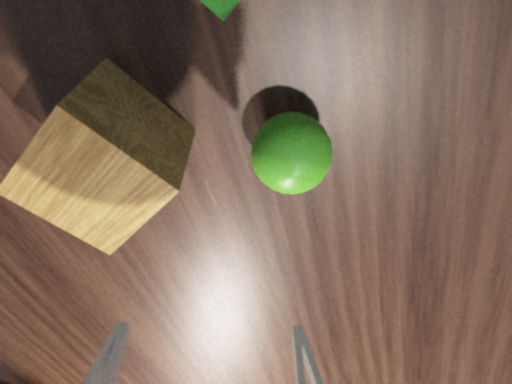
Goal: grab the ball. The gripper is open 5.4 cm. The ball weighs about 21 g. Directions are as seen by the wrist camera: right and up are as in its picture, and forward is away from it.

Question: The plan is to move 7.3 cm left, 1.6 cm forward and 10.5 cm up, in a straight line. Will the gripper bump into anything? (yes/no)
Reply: no

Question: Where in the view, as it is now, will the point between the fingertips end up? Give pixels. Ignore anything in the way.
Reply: (23, 32)
